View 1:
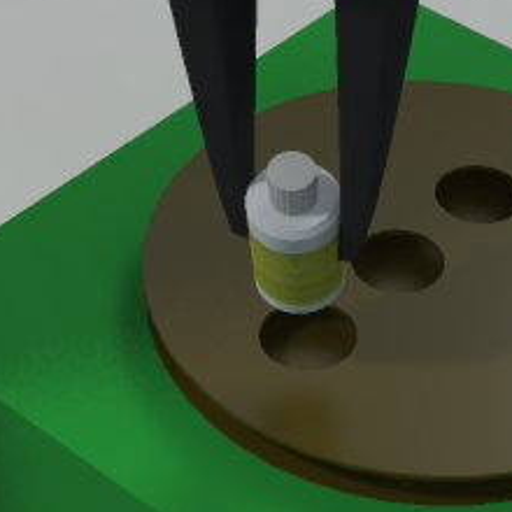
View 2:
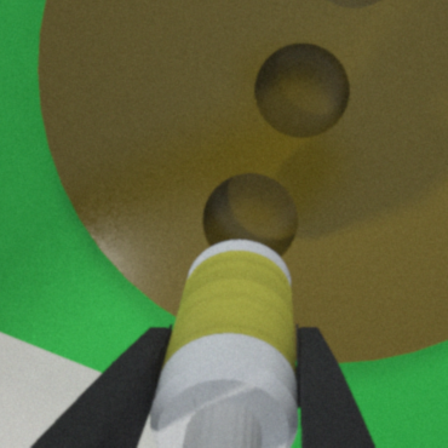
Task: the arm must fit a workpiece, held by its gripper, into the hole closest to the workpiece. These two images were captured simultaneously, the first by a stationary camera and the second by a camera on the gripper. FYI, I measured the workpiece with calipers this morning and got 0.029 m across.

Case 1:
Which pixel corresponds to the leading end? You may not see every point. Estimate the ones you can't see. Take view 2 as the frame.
(239, 281)

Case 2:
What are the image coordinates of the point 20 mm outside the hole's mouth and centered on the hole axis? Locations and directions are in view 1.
(308, 292)

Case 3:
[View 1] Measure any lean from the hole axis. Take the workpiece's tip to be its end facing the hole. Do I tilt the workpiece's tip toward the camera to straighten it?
Yes.

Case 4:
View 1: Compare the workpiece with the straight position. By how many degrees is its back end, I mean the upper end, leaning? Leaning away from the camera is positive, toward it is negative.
-13°

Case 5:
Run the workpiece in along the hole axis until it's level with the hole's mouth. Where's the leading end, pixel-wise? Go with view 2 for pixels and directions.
(249, 240)

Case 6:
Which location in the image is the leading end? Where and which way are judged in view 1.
(300, 278)

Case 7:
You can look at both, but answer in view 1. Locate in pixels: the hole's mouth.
(308, 334)

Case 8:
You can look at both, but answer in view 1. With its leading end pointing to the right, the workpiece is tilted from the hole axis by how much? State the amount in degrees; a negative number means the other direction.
+2

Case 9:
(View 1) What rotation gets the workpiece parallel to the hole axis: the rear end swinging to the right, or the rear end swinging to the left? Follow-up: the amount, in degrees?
right, 2°

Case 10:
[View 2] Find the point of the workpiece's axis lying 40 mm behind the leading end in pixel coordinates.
(225, 415)

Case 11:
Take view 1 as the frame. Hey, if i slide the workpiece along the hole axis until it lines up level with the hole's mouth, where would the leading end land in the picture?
(300, 348)

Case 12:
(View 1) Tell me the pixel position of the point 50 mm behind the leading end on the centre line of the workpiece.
(292, 182)

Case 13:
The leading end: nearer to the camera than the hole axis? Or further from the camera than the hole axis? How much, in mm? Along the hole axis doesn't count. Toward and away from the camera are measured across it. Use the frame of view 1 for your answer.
nearer, 6 mm

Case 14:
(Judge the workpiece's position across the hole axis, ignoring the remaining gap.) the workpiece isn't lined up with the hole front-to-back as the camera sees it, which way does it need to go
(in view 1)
back, away from the camera

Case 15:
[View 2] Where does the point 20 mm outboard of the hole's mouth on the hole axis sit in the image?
(244, 241)

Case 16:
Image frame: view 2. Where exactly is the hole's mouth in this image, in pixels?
(250, 221)

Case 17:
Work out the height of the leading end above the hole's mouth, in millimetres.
32 mm
